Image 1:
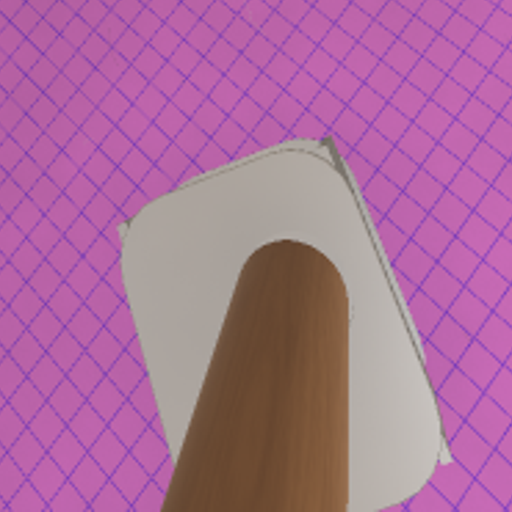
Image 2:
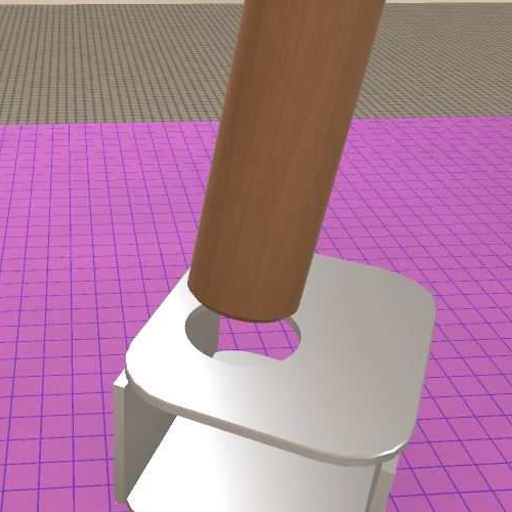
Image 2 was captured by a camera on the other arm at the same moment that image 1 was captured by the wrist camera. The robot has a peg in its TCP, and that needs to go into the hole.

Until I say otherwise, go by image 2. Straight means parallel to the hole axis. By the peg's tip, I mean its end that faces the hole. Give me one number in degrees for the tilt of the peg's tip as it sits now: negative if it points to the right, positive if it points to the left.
+6.4°

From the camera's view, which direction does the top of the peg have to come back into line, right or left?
Left

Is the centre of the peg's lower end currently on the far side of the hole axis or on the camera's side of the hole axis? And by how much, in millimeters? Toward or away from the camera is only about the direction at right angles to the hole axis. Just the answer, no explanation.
camera's side, 2.0 mm

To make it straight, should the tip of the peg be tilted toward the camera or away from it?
The tip should be tilted 8.8° away from the camera.
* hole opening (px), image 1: [296, 294]
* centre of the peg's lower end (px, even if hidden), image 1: [292, 295]
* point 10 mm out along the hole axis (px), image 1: [293, 304]
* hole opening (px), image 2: [242, 329]
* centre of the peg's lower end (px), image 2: [241, 299]
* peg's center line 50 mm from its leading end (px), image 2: [288, 105]
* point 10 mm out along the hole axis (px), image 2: [246, 298]
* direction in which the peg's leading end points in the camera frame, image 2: [-0.15, 0.89, 0.43]
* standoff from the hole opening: 11.0 mm
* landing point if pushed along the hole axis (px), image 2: [237, 333]
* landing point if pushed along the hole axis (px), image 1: [295, 284]

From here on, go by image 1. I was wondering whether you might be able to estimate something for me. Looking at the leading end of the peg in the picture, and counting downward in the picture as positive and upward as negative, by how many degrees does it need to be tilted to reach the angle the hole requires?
+10.8°
